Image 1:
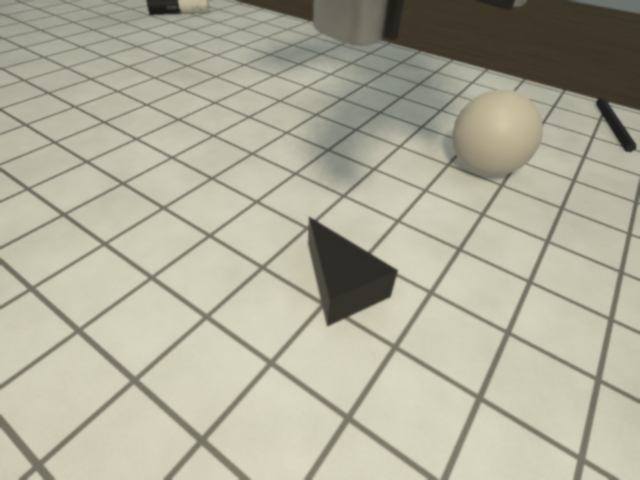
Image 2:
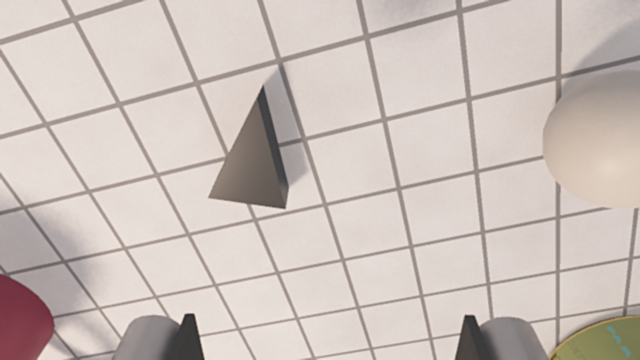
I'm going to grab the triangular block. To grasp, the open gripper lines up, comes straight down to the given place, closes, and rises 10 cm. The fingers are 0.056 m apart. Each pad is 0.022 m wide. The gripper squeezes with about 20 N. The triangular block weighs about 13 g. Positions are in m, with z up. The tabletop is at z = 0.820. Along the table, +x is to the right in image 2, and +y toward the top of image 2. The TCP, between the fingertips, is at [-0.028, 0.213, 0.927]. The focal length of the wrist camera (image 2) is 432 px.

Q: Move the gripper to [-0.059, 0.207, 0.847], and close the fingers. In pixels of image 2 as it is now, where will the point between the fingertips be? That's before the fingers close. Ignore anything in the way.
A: [248, 182]

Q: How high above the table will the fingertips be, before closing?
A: 0.027 m

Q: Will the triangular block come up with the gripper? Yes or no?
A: No

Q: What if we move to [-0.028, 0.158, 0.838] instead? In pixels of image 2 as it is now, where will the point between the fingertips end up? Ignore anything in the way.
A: [327, 264]

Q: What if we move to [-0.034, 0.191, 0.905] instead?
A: [305, 331]
